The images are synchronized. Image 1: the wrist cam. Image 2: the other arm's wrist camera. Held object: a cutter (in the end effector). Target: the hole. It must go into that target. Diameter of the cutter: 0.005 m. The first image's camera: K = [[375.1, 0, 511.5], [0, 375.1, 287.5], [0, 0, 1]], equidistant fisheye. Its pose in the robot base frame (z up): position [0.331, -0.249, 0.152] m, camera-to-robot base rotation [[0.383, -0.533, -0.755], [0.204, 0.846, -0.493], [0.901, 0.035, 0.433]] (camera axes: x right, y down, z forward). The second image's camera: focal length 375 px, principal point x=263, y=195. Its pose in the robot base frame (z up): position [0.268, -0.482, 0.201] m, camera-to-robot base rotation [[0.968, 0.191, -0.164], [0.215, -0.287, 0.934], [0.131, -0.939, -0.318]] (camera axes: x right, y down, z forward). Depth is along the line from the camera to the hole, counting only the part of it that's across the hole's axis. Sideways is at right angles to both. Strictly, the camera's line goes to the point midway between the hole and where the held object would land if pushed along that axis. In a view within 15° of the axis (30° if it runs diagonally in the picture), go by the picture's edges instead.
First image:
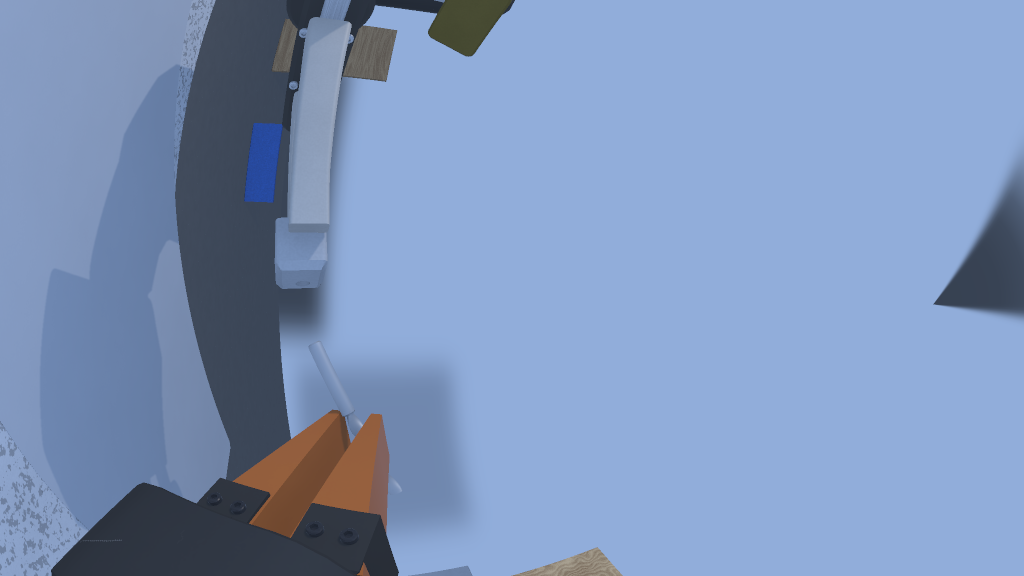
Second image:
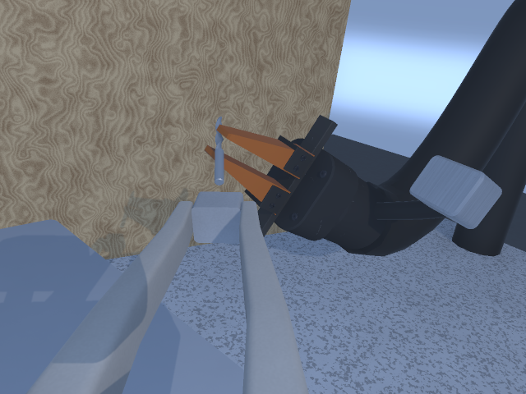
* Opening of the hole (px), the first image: x=302, y=283
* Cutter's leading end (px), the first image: x=314, y=343
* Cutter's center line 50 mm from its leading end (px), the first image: x=383, y=472
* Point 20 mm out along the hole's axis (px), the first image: x=306, y=340
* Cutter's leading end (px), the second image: x=219, y=182
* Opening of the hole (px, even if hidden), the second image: x=214, y=204
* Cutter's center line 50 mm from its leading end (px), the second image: x=219, y=127
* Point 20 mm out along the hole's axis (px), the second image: x=219, y=187
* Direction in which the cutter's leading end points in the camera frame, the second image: [0.08, 0.71, -0.70]
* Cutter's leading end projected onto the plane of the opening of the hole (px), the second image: x=213, y=200
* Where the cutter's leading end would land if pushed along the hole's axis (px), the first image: x=309, y=283
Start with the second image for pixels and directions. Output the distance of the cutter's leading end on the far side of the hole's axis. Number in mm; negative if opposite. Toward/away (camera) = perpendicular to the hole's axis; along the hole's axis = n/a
-2
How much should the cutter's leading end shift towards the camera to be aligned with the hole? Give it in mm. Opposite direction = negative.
-2
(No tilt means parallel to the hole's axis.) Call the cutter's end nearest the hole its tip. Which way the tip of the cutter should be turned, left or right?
It should be turned to the left.
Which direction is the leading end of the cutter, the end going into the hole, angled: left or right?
right
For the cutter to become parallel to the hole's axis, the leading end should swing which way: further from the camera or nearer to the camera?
Nearer
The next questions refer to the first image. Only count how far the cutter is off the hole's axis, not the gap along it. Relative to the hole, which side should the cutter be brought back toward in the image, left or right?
Left
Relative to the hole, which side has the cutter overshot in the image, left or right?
Right
